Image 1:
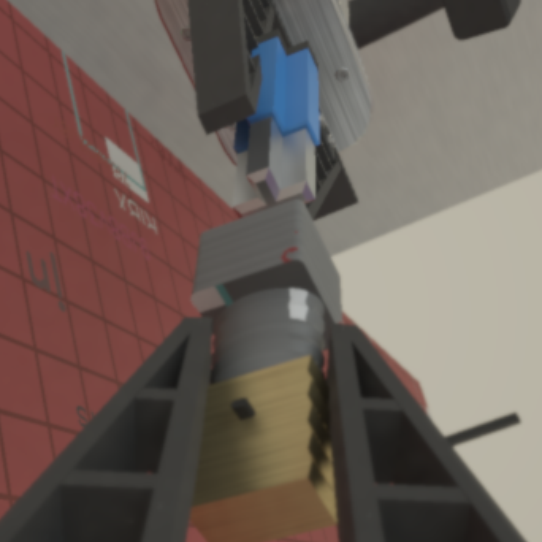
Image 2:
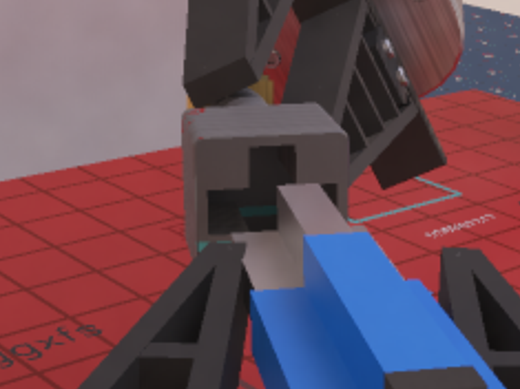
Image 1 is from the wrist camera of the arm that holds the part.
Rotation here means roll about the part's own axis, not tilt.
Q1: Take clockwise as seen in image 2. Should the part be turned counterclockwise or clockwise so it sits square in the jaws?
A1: Counterclockwise
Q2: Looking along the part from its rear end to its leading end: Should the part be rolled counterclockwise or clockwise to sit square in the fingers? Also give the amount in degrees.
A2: 26° clockwise
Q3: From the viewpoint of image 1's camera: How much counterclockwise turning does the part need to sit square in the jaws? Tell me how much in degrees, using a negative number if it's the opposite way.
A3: -26
